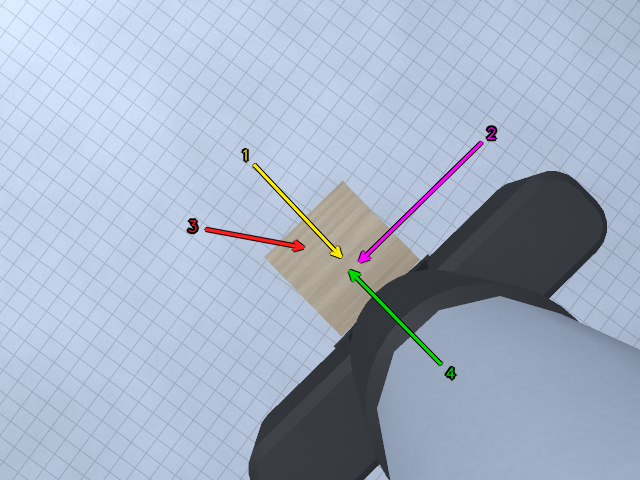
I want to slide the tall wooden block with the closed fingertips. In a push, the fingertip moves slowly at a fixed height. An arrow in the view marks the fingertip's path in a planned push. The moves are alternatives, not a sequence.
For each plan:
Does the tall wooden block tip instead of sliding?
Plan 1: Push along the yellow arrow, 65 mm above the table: Yes.
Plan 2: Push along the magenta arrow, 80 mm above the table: Yes.
